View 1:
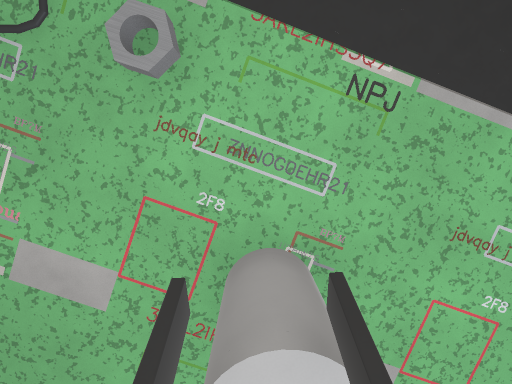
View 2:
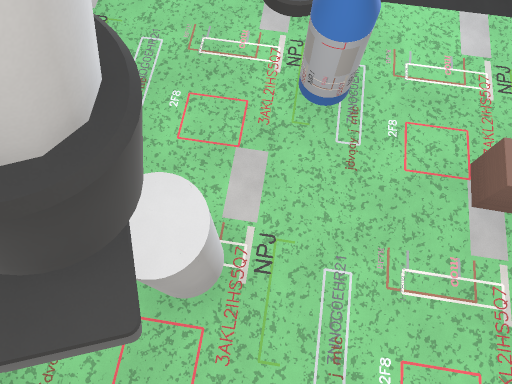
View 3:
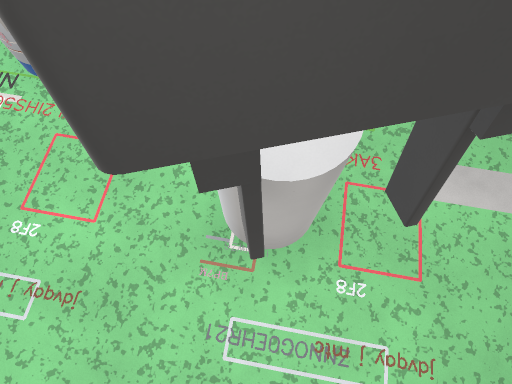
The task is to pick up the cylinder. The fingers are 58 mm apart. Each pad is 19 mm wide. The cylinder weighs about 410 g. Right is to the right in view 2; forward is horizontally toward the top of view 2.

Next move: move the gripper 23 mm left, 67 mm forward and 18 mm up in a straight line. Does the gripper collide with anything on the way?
No.
